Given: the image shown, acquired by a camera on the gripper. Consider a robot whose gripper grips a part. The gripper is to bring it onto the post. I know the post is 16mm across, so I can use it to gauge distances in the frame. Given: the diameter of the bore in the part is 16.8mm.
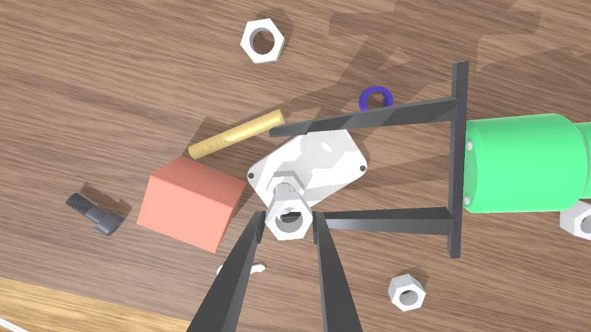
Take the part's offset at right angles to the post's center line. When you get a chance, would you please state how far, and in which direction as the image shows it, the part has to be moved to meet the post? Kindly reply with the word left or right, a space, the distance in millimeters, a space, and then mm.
left 4.4 mm

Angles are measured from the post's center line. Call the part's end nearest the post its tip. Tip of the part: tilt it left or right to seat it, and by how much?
Right by 4°

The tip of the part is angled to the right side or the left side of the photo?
It is angled to the left side.

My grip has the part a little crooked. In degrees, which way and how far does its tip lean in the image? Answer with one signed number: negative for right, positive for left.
4°
